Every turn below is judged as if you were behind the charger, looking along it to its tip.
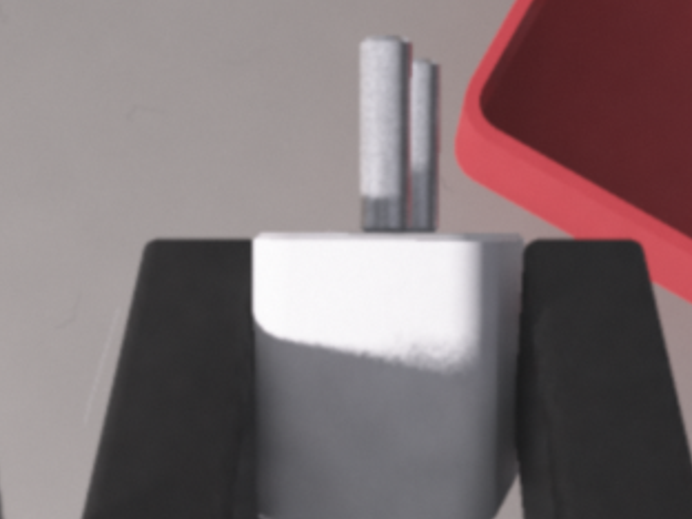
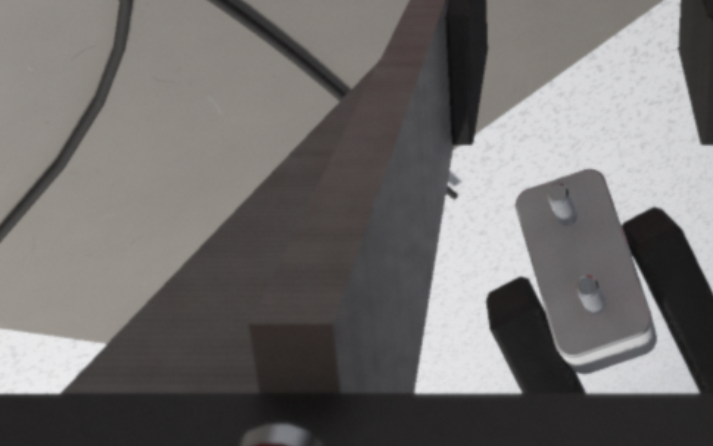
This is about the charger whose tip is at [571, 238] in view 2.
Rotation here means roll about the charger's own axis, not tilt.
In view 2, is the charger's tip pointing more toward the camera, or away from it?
Toward
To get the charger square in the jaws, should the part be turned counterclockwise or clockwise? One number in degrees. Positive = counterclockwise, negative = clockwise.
-9
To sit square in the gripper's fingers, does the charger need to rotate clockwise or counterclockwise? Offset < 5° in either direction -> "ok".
Clockwise
